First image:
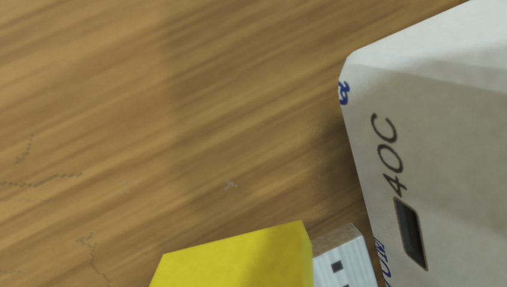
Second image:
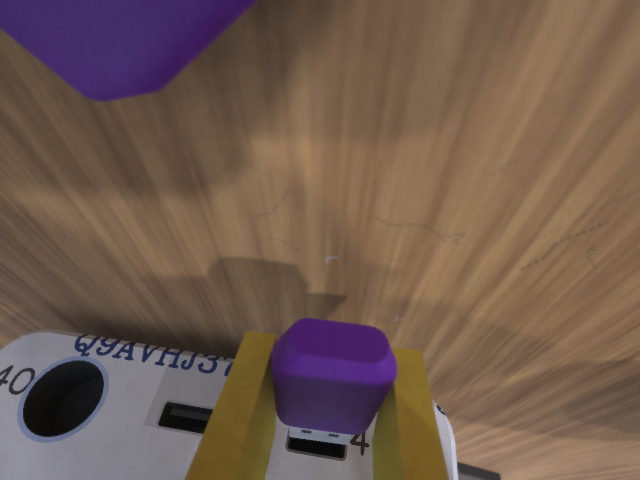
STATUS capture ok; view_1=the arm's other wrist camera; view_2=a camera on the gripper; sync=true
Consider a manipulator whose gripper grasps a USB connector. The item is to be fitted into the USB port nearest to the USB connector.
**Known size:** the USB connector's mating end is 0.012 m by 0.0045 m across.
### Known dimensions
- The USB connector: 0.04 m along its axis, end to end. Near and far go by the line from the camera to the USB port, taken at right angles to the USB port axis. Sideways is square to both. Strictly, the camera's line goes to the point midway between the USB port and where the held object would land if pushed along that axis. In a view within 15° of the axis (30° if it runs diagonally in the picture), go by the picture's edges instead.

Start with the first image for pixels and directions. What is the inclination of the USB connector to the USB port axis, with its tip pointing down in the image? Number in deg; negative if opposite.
3.2
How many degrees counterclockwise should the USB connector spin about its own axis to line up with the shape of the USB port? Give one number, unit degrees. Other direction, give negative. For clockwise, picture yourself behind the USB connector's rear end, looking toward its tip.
-1.8
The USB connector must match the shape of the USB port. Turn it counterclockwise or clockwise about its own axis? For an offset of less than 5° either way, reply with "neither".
neither
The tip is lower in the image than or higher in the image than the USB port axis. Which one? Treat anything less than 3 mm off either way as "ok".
ok
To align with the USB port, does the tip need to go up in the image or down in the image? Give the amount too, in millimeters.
down, 1 mm
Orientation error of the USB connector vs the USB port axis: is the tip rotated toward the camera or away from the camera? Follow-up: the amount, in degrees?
toward, 3.2°
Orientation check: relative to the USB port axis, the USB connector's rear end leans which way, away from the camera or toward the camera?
away
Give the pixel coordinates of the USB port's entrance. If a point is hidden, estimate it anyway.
x=410, y=234
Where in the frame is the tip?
x=365, y=255
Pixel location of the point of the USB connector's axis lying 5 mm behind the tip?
x=338, y=268
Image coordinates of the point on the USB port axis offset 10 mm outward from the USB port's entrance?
x=361, y=261
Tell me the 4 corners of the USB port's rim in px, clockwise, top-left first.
x=394, y=197, x=416, y=212, x=426, y=270, x=406, y=252
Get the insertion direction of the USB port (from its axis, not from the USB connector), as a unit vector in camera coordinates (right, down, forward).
[0.89, -0.42, 0.17]
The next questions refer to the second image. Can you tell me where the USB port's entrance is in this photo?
x=317, y=440
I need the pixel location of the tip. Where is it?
x=319, y=429
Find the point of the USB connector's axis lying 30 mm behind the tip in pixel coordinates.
x=332, y=370
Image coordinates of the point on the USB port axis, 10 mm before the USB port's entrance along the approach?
x=319, y=432
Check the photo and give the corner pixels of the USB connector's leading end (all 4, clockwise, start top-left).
x=292, y=413, x=348, y=421, x=347, y=445, x=289, y=437
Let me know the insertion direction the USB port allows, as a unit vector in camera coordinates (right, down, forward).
[-0.05, 0.62, 0.79]
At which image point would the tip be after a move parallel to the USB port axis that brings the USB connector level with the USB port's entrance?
x=317, y=437
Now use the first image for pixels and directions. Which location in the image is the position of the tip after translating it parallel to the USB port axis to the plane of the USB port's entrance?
x=407, y=232
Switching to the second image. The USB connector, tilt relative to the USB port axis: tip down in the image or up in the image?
down
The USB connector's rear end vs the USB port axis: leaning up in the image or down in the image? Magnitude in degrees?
up, 4.5°
